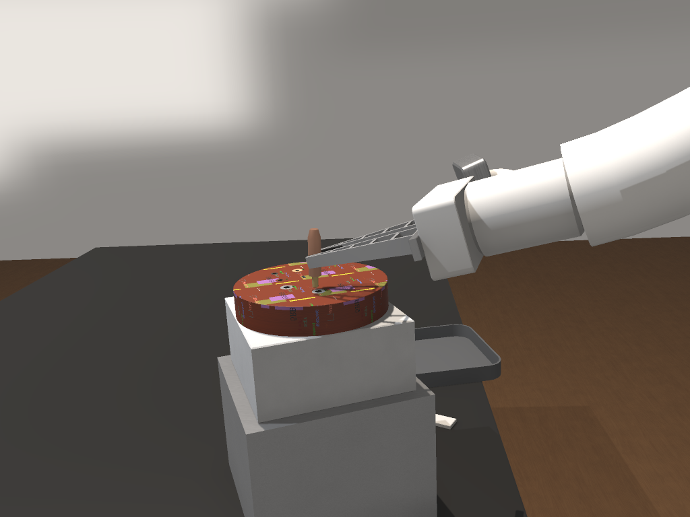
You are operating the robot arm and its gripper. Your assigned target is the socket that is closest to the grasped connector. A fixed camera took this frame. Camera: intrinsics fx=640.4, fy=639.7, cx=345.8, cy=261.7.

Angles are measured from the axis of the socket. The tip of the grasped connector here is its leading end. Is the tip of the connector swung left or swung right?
It's swung left.
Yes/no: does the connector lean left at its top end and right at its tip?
no
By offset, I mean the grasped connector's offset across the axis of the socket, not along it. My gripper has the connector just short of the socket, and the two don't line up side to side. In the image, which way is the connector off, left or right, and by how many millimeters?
Left, 2.5 mm
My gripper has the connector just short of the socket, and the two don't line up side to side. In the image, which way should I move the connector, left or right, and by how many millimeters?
Right, 2.5 mm
